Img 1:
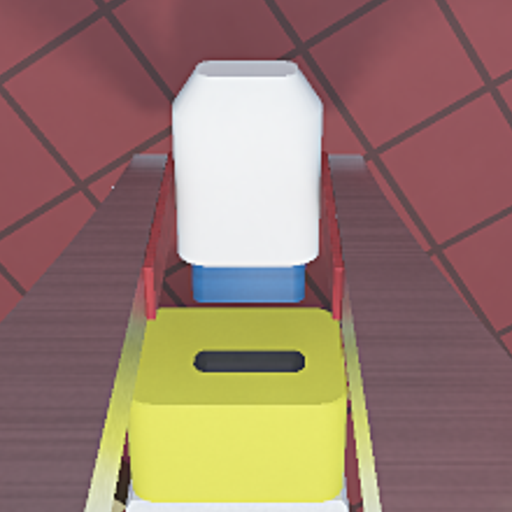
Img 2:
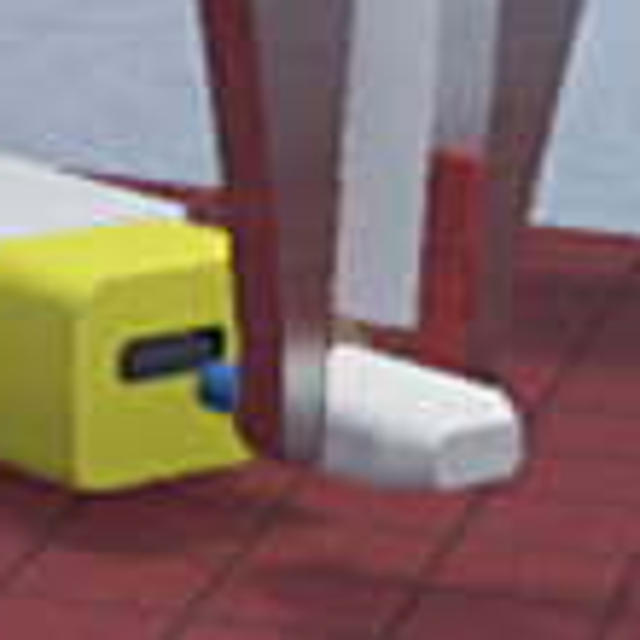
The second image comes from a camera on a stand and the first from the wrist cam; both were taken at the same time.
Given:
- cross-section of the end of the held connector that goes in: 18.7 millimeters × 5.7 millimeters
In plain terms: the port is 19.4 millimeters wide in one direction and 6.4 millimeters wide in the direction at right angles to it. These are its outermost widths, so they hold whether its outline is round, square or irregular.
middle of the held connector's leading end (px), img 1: [248, 294]
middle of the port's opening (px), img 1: [249, 361]
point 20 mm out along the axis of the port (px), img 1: [248, 262]
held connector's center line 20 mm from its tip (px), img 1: [247, 187]
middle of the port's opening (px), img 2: [172, 354]
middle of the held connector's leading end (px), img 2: [247, 378]
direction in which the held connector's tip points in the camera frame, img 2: [-0.71, -0.17, 0.69]
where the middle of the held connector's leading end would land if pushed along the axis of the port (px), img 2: [172, 354]
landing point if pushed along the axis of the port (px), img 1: [249, 361]
